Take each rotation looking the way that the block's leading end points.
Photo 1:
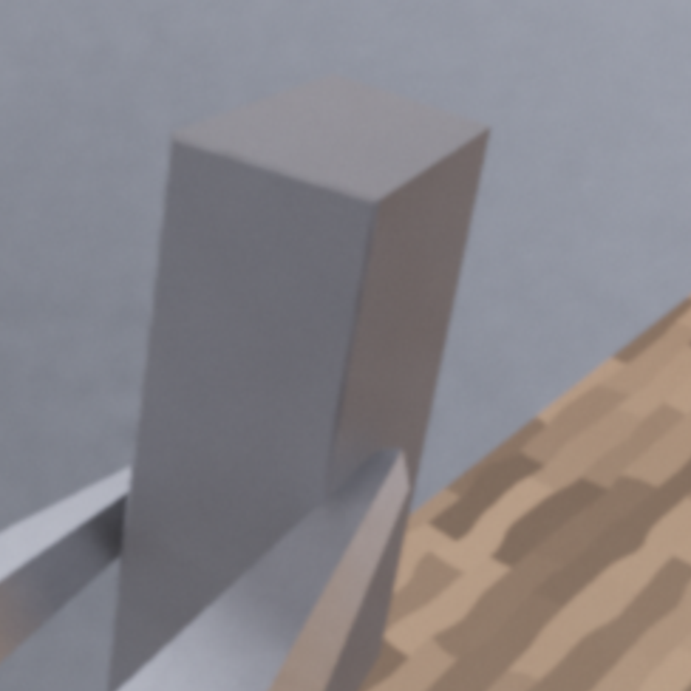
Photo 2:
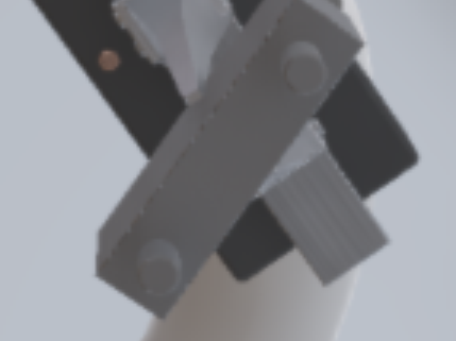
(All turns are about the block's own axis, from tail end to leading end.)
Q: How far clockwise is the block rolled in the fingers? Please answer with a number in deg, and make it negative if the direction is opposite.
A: +19
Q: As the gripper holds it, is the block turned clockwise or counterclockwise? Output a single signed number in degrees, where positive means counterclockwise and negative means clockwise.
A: -19
